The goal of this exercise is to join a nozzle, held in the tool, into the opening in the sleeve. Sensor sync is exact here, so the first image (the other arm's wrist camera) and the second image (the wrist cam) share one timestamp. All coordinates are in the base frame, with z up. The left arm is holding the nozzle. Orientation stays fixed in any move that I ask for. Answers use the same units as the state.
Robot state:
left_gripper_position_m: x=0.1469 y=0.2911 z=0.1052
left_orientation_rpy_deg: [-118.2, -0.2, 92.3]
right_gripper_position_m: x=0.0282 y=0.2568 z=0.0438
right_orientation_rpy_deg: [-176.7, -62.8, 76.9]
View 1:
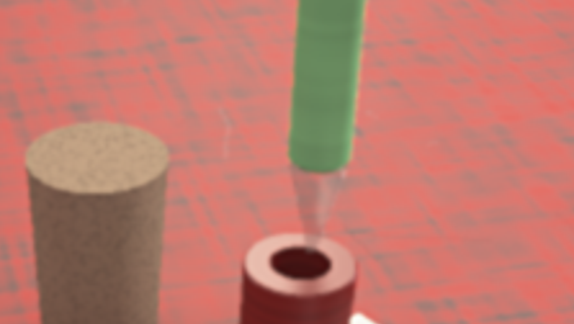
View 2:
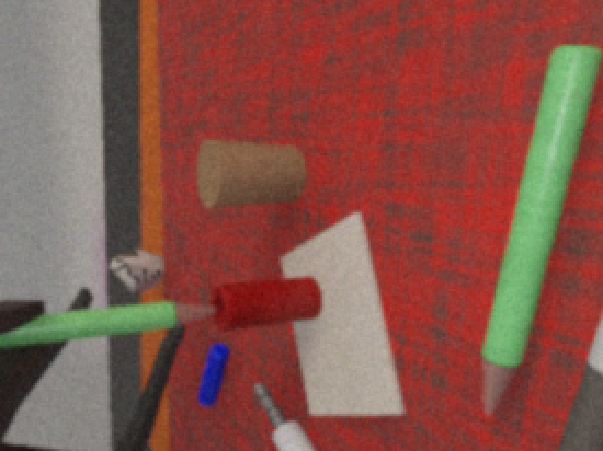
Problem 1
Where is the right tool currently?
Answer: x=0.0282 y=0.2568 z=0.0438
